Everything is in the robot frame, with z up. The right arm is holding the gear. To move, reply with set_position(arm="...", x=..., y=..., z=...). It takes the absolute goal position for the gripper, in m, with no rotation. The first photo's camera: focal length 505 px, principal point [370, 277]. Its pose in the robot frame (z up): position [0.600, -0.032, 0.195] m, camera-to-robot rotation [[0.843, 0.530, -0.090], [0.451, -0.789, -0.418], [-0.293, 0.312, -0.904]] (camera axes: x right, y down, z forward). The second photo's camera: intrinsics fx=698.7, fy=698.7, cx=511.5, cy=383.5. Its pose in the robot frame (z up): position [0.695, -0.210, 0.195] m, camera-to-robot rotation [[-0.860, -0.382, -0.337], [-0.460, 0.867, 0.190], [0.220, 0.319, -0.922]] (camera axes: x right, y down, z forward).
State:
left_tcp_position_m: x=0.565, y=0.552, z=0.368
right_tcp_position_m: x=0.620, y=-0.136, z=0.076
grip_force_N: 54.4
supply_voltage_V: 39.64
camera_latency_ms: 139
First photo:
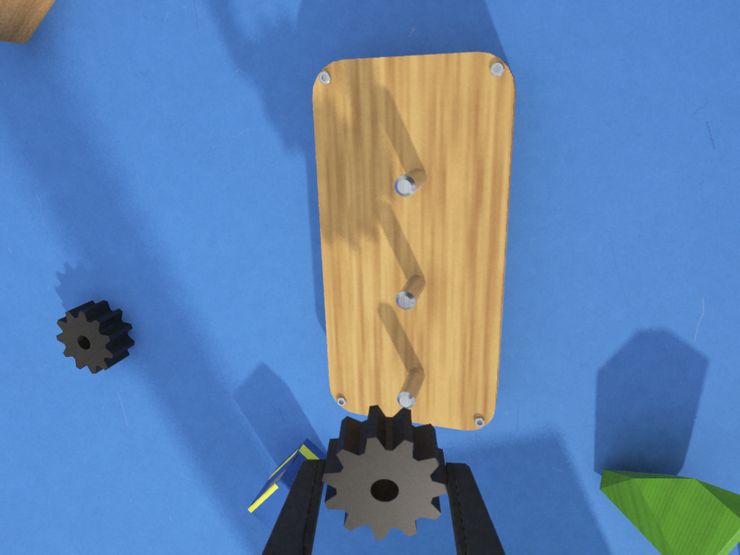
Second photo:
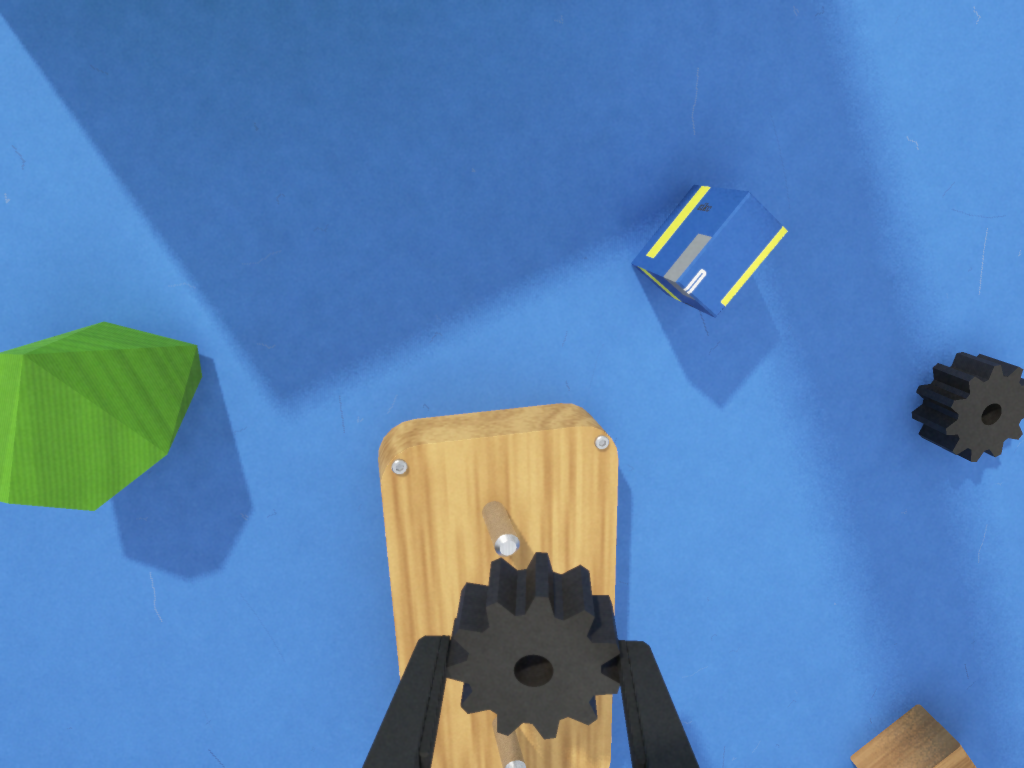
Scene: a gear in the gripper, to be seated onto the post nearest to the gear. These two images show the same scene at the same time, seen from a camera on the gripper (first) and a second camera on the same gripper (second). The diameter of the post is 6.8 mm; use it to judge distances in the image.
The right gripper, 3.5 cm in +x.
set_position(arm="right", x=0.655, y=-0.136, z=0.076)

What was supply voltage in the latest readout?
39.64 V

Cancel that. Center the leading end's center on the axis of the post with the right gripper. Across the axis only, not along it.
set_position(arm="right", x=0.619, y=-0.136, z=0.076)
